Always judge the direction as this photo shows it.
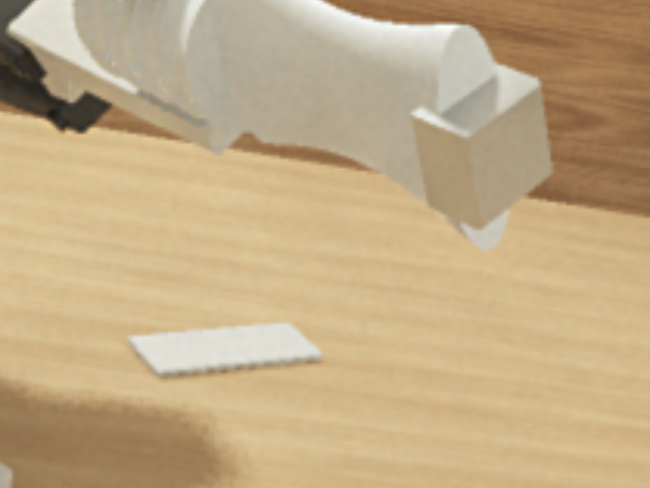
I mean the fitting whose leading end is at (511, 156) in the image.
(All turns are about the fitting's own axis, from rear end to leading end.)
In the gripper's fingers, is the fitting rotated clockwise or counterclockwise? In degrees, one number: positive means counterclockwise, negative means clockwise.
-17
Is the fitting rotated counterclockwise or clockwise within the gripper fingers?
clockwise
